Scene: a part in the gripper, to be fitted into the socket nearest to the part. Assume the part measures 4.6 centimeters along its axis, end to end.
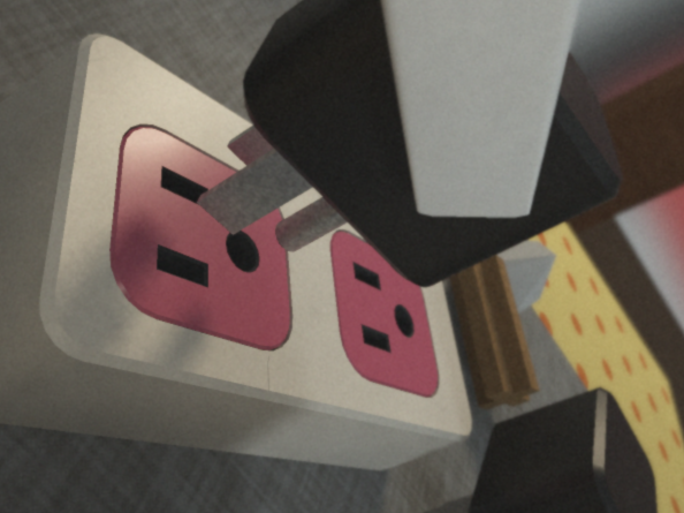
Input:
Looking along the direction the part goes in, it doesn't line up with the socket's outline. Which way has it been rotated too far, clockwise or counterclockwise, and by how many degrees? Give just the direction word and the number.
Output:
clockwise 24
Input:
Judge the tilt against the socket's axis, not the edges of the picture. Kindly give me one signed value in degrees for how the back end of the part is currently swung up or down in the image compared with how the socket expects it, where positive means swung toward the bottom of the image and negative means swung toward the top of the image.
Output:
-2°
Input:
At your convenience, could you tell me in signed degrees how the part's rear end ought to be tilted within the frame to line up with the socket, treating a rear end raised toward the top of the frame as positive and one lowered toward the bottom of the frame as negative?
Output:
-2°
